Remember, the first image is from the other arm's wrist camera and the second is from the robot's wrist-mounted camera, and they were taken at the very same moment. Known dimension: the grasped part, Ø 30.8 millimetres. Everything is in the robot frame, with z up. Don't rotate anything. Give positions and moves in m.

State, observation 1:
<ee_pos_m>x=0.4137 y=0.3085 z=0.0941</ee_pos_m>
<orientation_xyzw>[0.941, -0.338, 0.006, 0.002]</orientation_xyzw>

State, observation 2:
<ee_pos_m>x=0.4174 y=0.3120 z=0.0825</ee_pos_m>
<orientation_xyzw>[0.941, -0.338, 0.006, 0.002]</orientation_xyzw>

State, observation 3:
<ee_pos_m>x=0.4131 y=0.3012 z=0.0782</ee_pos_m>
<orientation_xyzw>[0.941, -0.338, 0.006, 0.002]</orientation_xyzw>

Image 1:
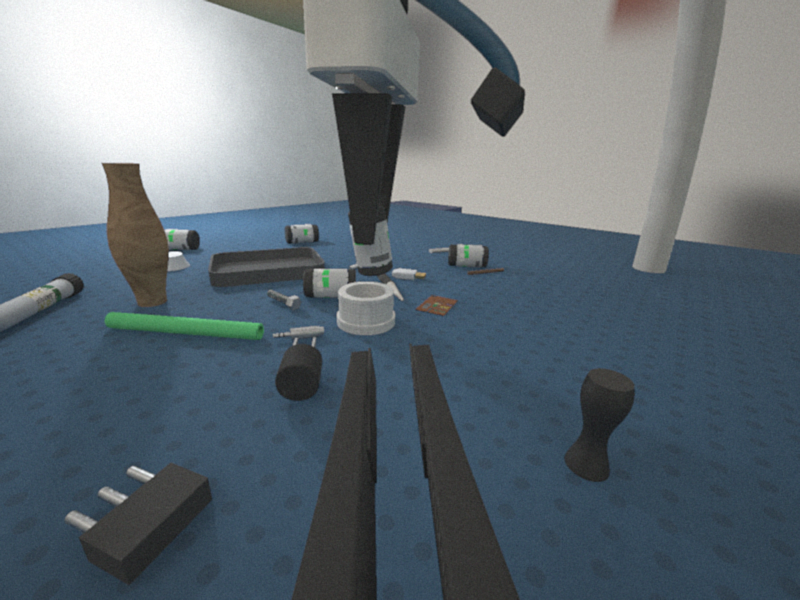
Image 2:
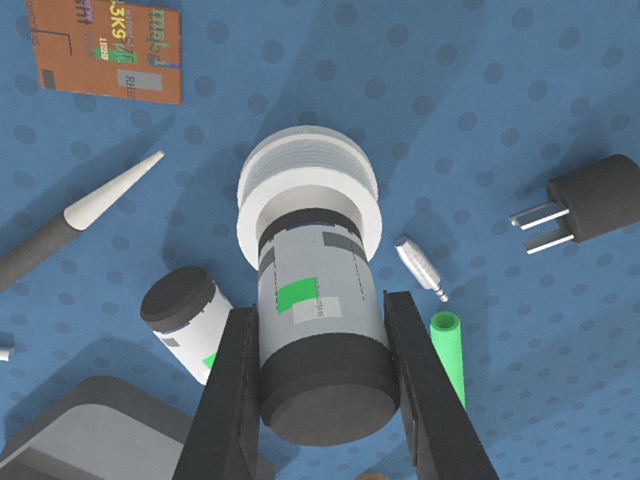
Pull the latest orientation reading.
[0.941, -0.338, 0.006, 0.002]
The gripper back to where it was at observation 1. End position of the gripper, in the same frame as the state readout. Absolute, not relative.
x=0.4137 y=0.3085 z=0.0941
